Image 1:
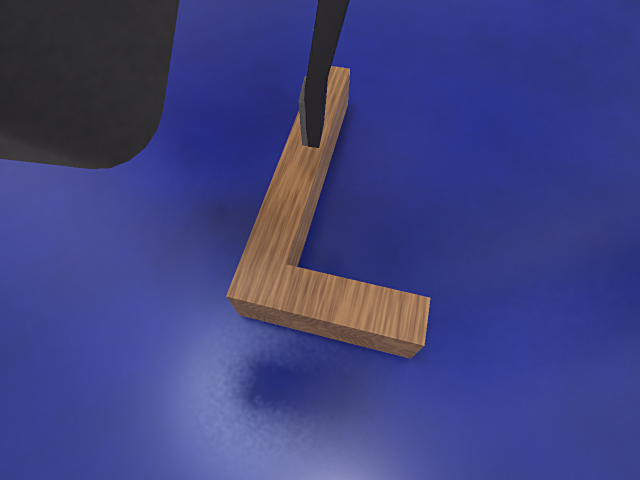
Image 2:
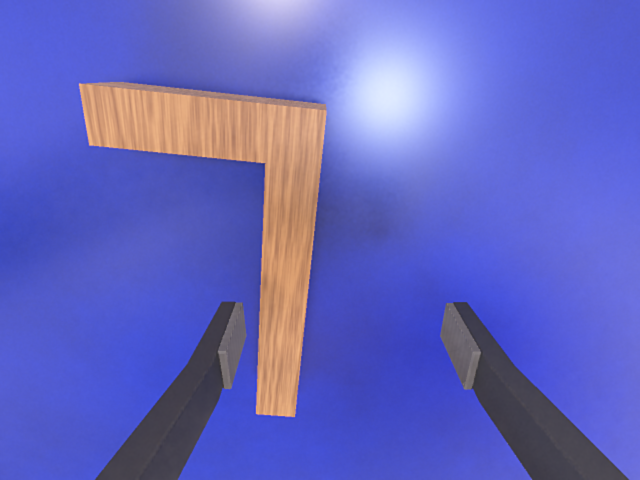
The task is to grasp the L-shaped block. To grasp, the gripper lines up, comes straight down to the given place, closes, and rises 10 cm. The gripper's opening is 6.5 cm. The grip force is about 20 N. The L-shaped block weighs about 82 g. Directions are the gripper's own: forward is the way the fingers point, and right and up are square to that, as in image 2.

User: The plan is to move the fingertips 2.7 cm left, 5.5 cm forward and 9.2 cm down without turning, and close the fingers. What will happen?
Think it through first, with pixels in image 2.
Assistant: Open fingertips: (230, 388) and (342, 389)
Their height above the table: 1.4 cm
Way in: clear.
The fingers overlap it by 1.5 cm from their tips.
Width at the pads: 2.1 cm
Once gripped, the pads press on it head-on.
Weight: about 82 g
Center of mass: (261, 237), 9.7 cm horizontally from the middle of where it's gripped
The pads can hold that.
Answer: It's held firmly, and lifts cleanly.

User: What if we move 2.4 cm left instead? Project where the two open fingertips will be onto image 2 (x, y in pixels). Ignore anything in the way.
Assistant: (171, 318) and (369, 319)

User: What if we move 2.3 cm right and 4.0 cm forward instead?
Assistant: (315, 261) and (467, 261)

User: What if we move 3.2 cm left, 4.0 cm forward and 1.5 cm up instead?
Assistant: (182, 228) and (340, 229)

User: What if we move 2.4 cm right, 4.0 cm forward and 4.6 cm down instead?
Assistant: (318, 344) and (453, 344)

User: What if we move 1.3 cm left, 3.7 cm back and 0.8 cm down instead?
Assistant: (167, 436) and (432, 437)

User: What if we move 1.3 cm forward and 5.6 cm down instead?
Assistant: (262, 406) and (413, 406)

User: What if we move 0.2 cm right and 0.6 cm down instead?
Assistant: (252, 332) and (445, 333)
